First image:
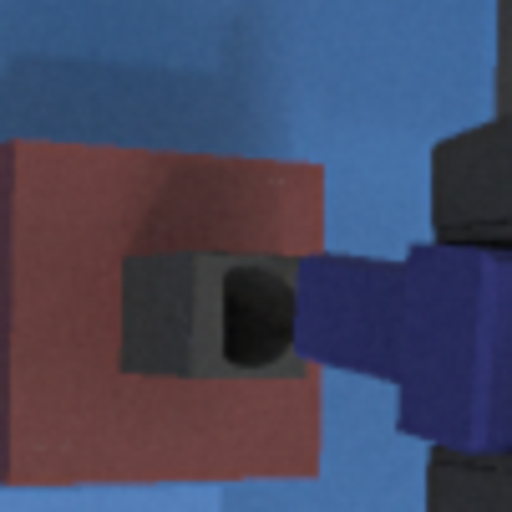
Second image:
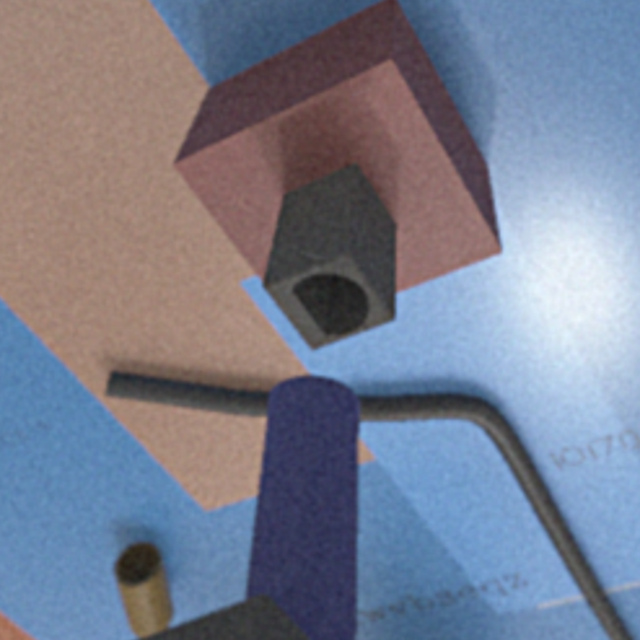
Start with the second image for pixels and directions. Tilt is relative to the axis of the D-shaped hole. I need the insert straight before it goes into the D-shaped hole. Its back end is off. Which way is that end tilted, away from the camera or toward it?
Away from the camera.
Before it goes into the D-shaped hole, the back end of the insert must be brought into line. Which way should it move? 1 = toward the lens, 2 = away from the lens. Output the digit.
1
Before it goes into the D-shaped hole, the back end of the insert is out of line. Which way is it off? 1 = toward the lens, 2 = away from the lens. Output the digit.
2
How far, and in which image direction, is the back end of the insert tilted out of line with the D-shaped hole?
3° to the right
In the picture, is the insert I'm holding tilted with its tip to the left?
Yes
